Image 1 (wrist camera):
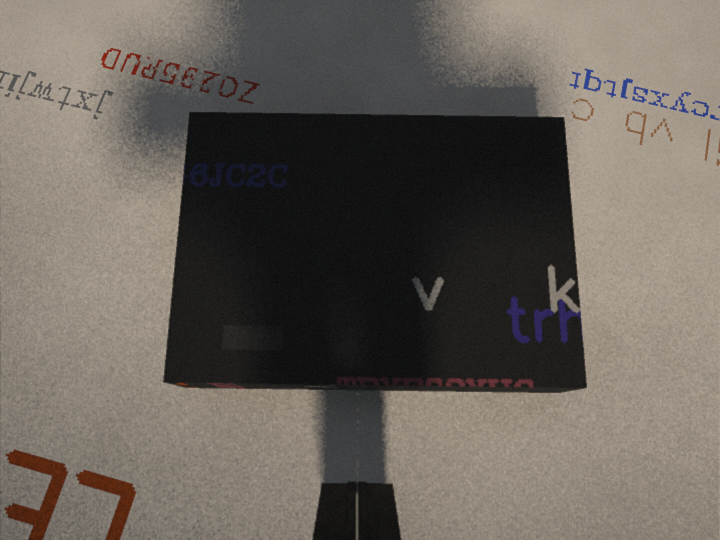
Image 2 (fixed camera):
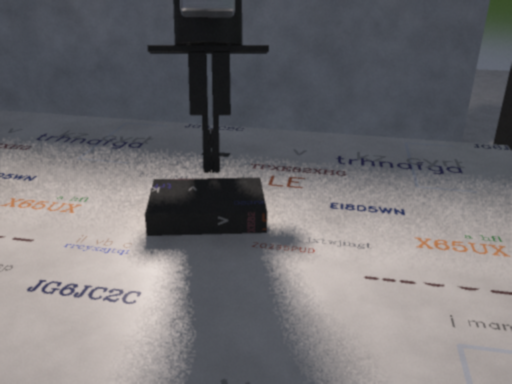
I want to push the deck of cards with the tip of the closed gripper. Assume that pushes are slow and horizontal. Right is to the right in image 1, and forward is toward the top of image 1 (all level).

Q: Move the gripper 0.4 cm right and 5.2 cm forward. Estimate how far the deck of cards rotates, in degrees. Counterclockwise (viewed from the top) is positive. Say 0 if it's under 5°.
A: 0

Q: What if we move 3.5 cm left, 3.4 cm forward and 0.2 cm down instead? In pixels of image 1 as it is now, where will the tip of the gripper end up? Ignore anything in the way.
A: [211, 363]

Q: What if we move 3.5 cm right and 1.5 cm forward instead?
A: [508, 445]
